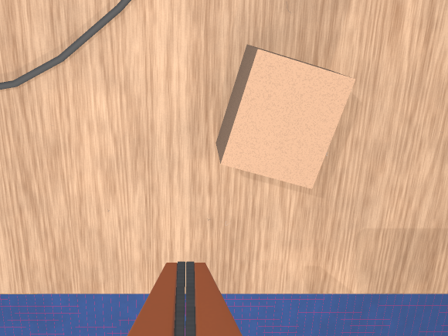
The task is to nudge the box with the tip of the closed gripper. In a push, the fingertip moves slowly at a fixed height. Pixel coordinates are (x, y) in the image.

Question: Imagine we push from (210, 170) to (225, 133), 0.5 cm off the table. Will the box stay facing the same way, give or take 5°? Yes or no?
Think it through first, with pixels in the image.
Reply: In the image, it goes mostly up.
The center of mass is at (278, 114). Projected to the push's height, it's at (273, 108).
The push's line passes left of the center of mass.
Pushing up, left of the center of mass, turns it clockwise.
Answer: No
